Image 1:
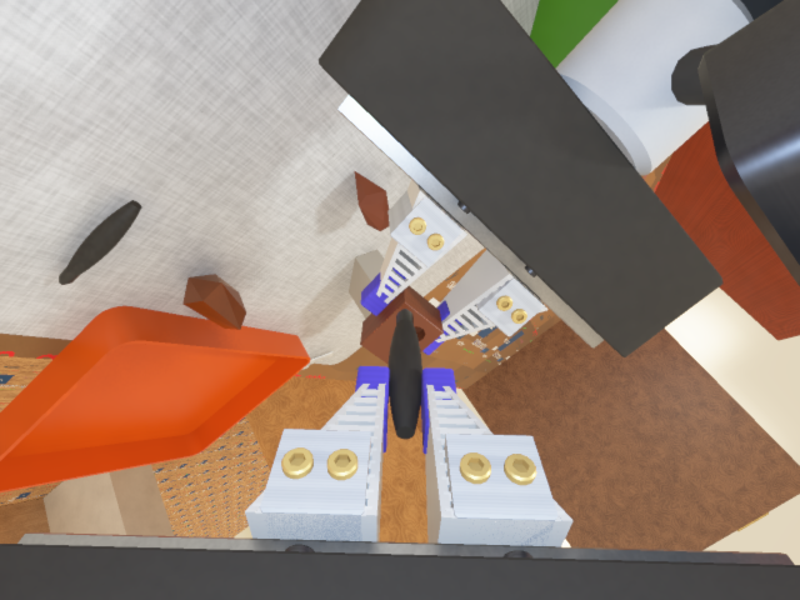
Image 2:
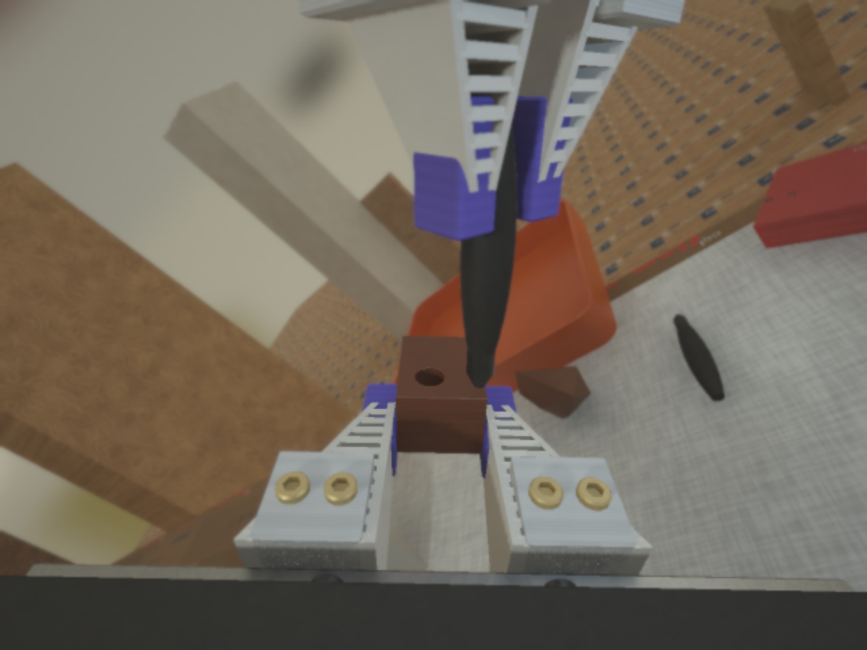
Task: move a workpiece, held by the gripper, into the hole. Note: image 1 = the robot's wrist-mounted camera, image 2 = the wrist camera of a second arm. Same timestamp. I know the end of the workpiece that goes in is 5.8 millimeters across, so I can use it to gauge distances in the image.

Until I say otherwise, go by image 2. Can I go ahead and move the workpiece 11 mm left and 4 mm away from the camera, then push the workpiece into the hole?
Not yet. Swing the workpiece's tail end 3° towards the camera, pivoting on its tip. Then make that move, and slide it straight in.
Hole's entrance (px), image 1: [416, 334]
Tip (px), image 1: [404, 311]
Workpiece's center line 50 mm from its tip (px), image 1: [405, 425]
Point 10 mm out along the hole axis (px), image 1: [417, 350]
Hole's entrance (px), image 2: [429, 376]
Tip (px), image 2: [479, 384]
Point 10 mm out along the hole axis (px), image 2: [430, 338]
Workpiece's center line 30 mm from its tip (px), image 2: [487, 247]
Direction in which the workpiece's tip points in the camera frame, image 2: [0.00, 0.89, 0.46]
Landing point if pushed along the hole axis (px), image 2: [478, 392]
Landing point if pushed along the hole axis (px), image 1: [404, 308]
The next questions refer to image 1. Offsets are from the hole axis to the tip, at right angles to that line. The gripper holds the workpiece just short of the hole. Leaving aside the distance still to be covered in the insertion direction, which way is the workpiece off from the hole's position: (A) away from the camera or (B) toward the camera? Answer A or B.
B
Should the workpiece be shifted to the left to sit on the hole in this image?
No
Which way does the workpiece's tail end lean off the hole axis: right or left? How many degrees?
Left, 1°
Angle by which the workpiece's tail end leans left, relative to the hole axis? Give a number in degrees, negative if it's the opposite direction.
1
